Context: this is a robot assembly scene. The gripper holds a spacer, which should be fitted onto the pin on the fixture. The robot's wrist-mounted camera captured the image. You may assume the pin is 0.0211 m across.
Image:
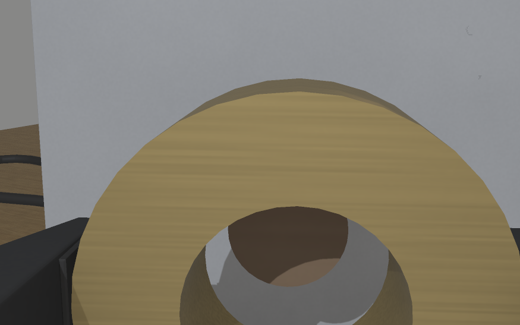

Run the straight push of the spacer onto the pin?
No. Move the spacer 3.6 mm toward the viewer. Then push it straight on.
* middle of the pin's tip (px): [287, 230]
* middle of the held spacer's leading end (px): [296, 257]
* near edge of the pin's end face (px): [290, 172]
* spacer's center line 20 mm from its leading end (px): [295, 312]
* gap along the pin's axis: 3.3 mm
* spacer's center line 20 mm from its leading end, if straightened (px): [295, 312]
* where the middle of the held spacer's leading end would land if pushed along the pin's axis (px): [296, 250]
